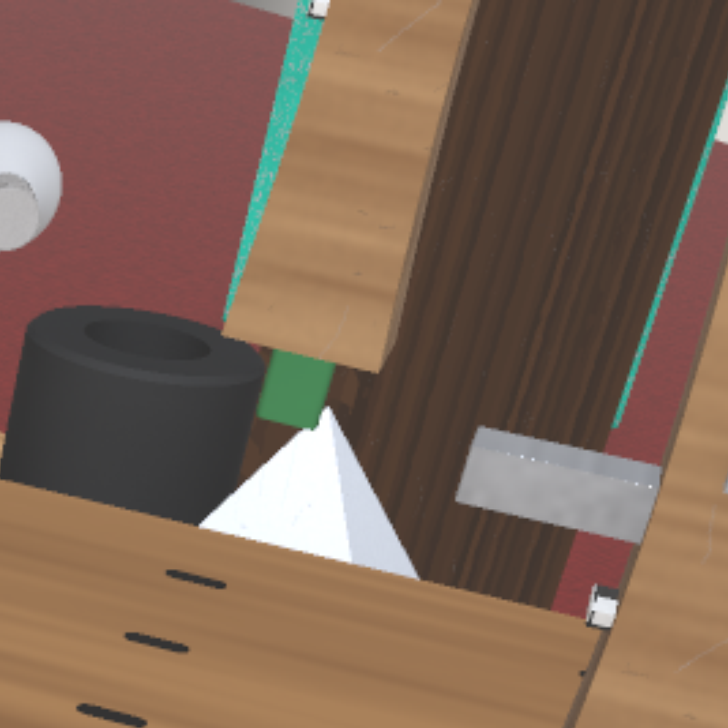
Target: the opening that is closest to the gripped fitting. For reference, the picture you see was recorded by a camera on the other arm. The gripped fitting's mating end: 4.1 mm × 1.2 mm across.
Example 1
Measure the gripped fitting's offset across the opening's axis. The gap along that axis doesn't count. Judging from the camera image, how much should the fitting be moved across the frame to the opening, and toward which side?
4.8 mm toward the left
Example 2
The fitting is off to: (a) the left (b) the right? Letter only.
b
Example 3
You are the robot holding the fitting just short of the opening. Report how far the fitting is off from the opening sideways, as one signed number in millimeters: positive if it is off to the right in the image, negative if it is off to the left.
+4.8 mm
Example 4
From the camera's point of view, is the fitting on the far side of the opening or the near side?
The near side
